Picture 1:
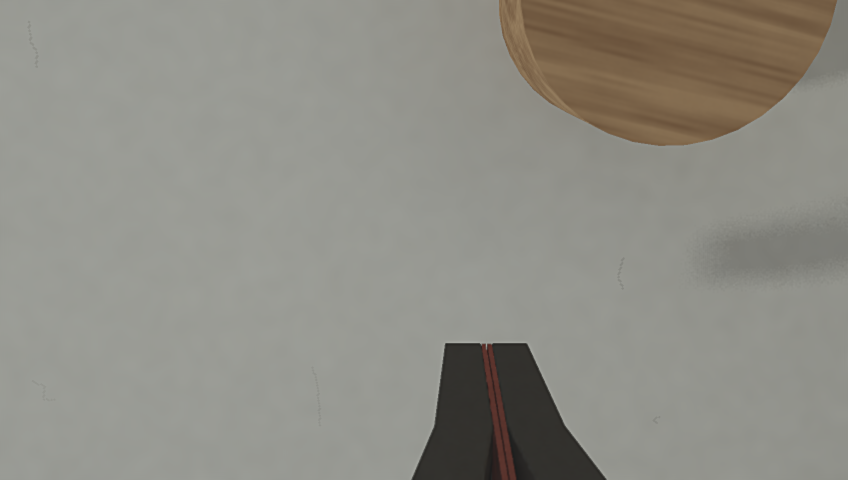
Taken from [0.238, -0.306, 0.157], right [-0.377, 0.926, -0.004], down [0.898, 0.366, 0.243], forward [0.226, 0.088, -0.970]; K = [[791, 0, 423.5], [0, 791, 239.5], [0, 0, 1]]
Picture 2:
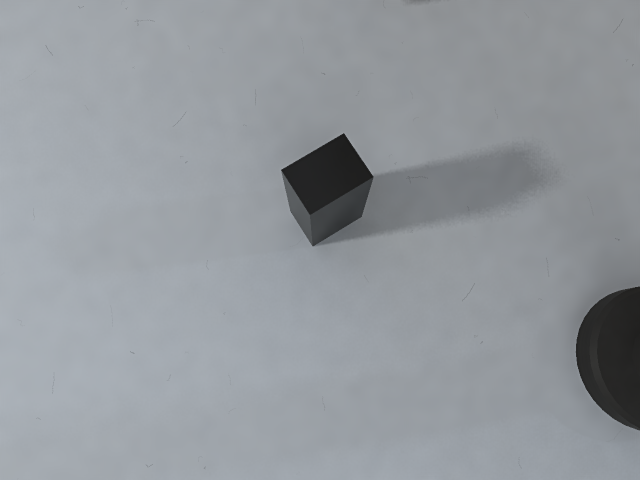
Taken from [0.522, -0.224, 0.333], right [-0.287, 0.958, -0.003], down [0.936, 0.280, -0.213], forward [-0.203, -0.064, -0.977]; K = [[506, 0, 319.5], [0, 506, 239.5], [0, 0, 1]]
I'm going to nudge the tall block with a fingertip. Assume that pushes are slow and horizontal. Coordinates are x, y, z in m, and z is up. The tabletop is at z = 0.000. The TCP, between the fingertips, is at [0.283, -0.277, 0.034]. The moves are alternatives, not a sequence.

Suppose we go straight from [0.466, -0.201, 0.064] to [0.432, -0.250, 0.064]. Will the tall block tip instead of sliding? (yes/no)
yes

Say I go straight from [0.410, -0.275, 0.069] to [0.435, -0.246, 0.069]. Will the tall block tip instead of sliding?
Yes
